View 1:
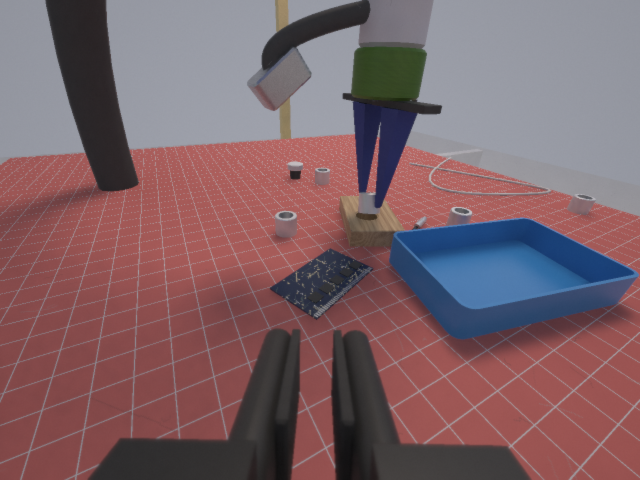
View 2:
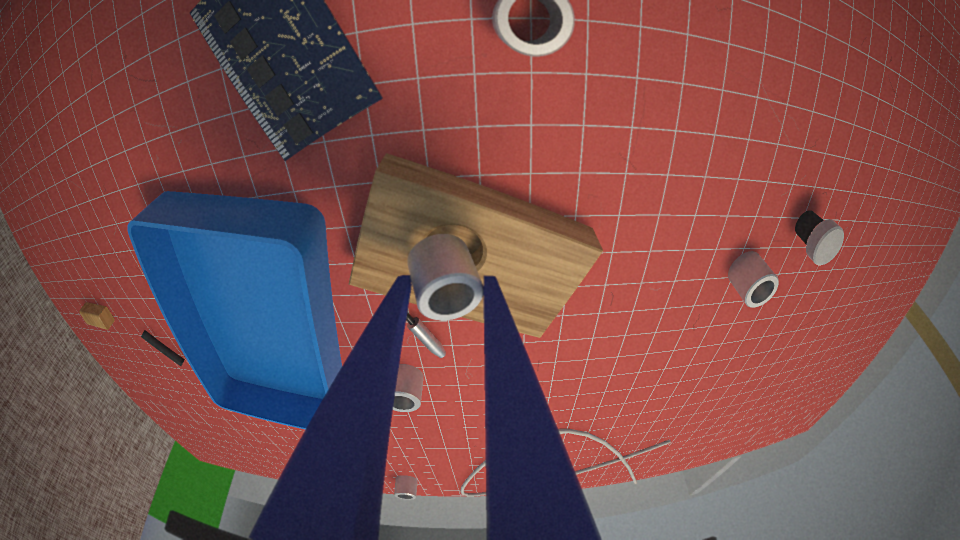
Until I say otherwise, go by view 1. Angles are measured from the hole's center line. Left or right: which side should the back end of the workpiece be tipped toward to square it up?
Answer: Right

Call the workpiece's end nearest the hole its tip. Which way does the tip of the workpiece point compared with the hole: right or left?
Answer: Right

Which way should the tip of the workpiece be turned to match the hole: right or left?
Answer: Left

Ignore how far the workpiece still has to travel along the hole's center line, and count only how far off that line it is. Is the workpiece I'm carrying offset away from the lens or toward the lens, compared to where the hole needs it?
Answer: It's offset toward the lens.

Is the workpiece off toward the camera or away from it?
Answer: toward

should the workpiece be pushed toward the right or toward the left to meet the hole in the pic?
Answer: toward the left

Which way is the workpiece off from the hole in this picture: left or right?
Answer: right

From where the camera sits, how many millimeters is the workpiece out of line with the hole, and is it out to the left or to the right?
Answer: 2 mm, to the right

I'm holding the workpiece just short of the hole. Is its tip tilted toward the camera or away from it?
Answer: Toward the camera.

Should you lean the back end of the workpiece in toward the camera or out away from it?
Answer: toward
